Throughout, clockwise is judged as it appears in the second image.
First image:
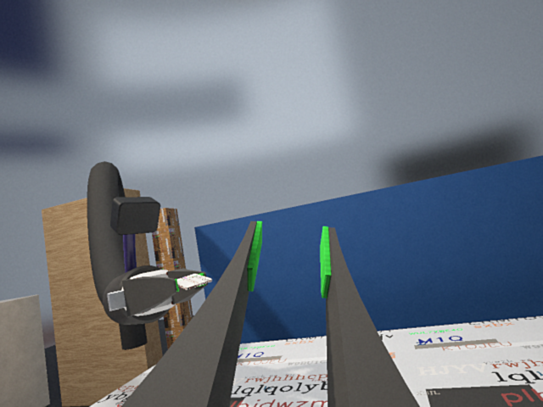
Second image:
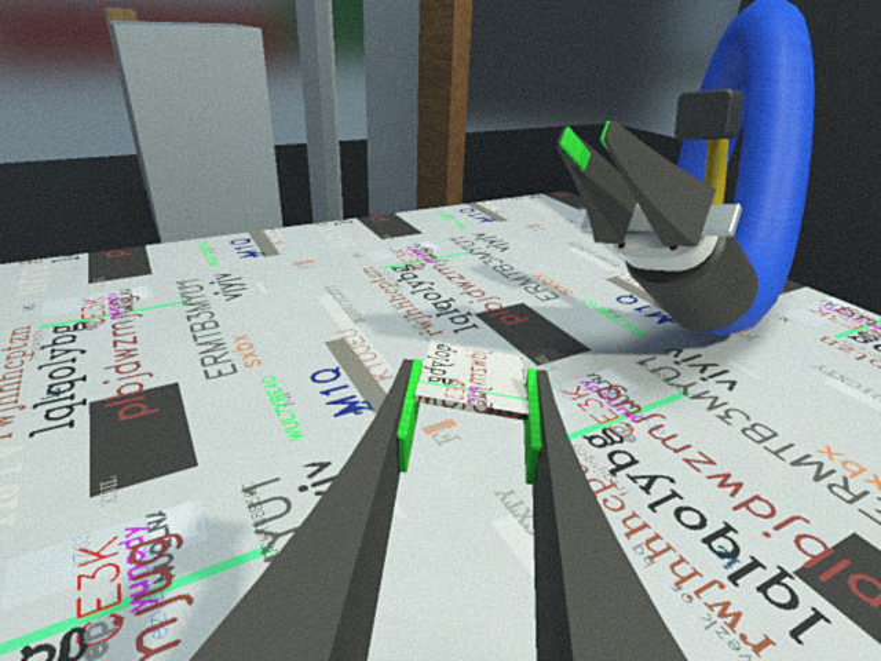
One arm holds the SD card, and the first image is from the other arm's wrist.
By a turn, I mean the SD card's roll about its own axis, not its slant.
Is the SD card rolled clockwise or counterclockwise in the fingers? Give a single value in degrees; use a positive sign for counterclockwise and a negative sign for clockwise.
-5

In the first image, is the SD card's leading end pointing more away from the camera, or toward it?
toward
